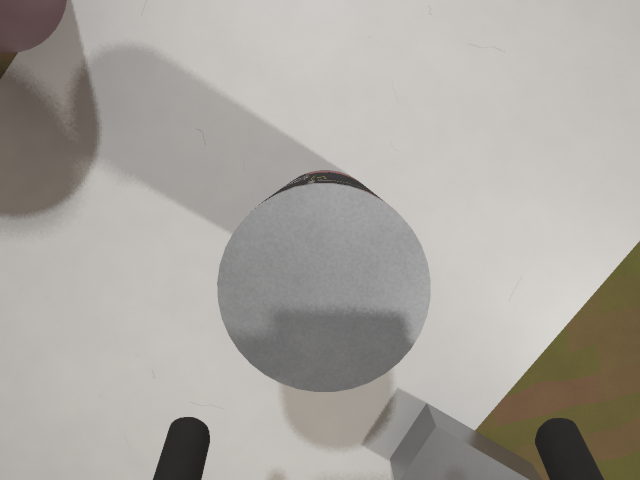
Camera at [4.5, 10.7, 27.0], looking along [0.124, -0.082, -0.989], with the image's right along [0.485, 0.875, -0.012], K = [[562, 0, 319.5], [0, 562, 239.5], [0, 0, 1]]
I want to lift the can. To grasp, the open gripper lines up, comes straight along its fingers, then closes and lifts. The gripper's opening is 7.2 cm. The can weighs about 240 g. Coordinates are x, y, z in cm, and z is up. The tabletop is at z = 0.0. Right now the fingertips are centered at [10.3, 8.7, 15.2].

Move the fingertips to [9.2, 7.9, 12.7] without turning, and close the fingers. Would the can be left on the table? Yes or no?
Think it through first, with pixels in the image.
Open fingertips: [184, 364] and [456, 364]
Their height above the table: 12.7 cm
Way in: clear.
The fingers overlap it by 0.8 cm from their tips.
They meet a corner or a slope.
That's too steep for friction to hold.
Answer: Yes

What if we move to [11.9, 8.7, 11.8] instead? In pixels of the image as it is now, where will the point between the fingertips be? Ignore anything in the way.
[388, 419]

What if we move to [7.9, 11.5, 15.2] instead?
[433, 282]
